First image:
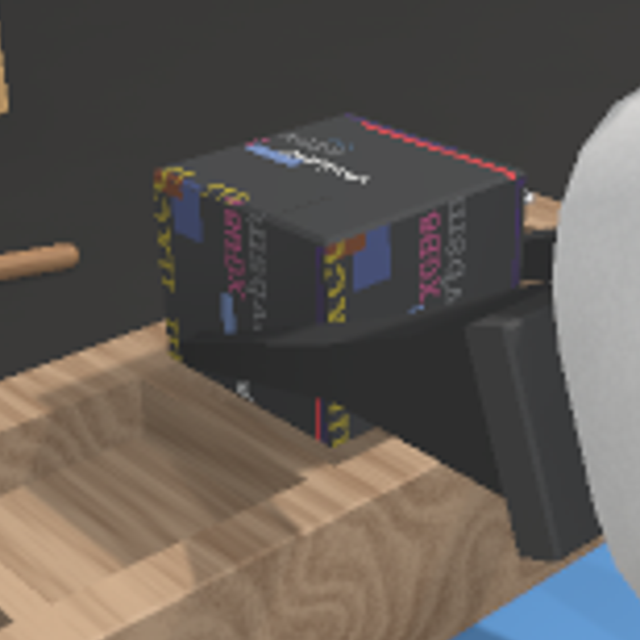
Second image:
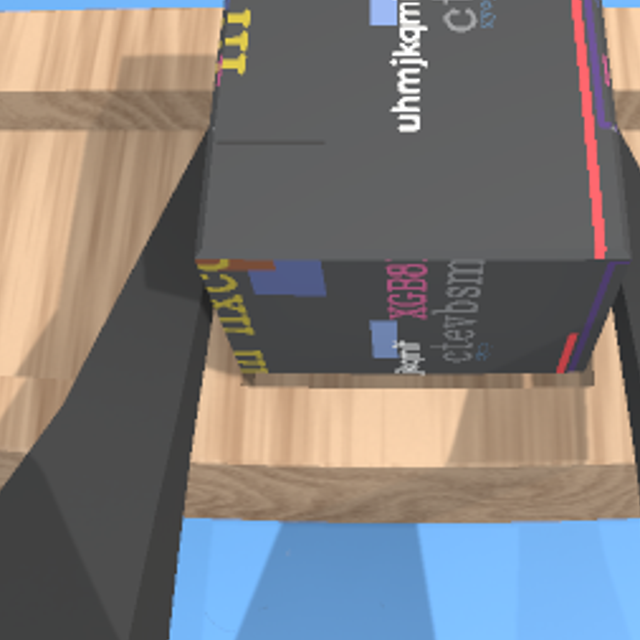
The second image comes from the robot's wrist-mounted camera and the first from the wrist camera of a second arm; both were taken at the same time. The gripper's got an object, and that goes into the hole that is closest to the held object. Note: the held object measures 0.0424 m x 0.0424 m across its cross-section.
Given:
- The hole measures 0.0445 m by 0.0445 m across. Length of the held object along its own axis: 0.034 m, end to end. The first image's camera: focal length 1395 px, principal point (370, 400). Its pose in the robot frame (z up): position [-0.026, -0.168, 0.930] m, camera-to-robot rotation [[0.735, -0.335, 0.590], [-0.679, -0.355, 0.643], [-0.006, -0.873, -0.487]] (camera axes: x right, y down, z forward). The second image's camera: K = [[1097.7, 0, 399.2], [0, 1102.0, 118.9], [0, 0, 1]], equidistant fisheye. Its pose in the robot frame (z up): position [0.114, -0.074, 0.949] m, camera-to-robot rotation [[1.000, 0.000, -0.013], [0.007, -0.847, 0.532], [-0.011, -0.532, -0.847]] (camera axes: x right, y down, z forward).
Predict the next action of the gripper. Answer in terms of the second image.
It's lined up and straight, so guide it straight in.
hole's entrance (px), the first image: (345, 369)
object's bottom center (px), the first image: (343, 361)
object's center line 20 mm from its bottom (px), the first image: (340, 253)
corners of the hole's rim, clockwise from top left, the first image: (164, 367), (354, 292), (528, 372), (334, 466)
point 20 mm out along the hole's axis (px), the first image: (343, 262)
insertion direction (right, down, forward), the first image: [0.01, 0.87, 0.49]
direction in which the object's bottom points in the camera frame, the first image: [0.01, 0.88, 0.48]
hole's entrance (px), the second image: (417, 229)
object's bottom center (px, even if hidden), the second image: (413, 223)
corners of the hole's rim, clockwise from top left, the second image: (263, 89), (571, 89), (594, 386), (240, 386)
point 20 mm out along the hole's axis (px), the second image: (418, 153)
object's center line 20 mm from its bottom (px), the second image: (413, 144)
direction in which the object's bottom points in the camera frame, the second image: [0.01, 0.54, 0.84]
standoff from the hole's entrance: 1.8 mm
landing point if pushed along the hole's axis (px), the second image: (413, 229)
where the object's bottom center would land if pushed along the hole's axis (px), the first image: (343, 371)

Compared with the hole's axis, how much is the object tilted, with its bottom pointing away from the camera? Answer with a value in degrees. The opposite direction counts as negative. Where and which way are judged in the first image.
0
